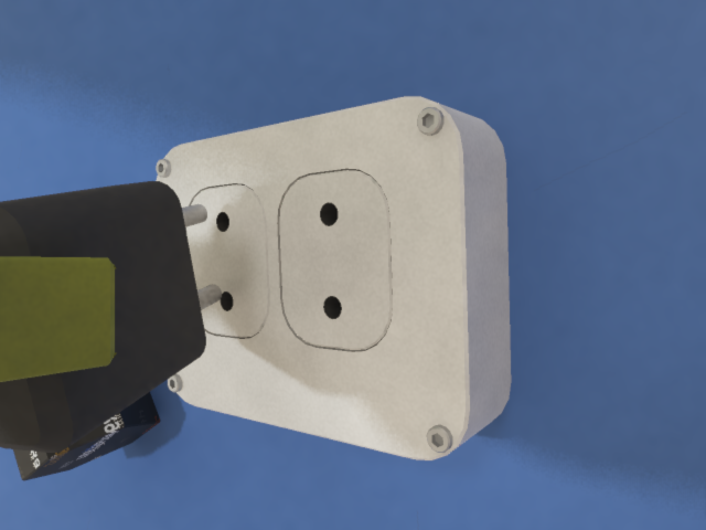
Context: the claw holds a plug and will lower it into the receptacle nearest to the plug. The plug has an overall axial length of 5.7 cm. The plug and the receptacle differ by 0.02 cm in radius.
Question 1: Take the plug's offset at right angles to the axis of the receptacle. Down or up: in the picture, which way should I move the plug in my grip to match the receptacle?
down

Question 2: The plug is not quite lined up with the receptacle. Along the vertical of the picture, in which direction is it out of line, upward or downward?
Upward

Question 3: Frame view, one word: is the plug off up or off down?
up

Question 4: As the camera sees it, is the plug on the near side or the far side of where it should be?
the far side

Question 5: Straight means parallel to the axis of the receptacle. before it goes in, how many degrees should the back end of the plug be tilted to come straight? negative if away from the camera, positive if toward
-16.9°

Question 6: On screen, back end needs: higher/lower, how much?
Higher, 10.9°

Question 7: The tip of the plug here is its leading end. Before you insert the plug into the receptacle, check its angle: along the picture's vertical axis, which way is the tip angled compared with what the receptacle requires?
Up
